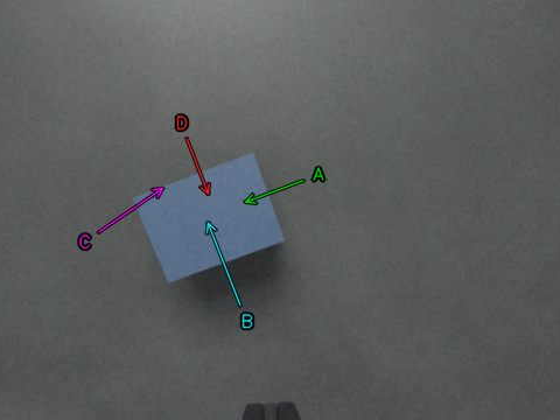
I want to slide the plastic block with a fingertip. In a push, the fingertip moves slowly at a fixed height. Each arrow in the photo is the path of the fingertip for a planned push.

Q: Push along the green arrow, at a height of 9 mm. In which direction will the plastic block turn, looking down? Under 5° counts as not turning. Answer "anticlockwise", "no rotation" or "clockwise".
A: no rotation
